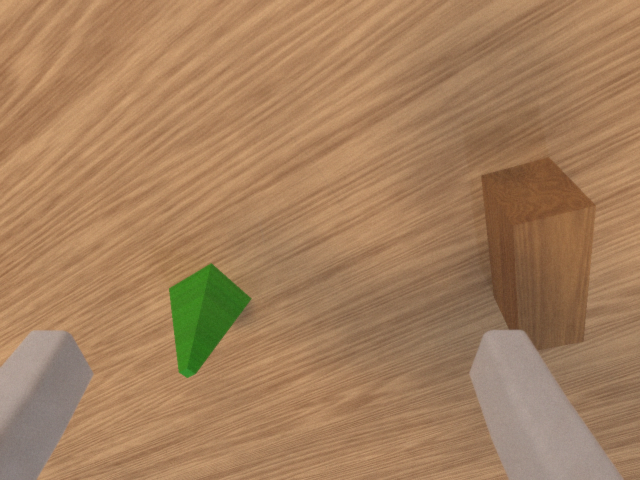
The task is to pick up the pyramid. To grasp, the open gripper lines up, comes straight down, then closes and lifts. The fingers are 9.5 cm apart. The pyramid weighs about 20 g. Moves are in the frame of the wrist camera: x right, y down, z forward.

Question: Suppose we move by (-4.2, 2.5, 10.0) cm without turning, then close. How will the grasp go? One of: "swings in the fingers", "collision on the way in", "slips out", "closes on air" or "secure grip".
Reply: secure grip

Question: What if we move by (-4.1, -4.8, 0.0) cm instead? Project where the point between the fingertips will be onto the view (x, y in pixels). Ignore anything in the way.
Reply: (111, 158)

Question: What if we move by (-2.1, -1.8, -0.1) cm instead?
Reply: (192, 279)

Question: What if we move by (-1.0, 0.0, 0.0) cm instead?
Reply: (240, 355)

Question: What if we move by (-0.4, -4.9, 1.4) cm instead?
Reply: (269, 161)

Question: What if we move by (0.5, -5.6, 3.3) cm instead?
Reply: (304, 152)
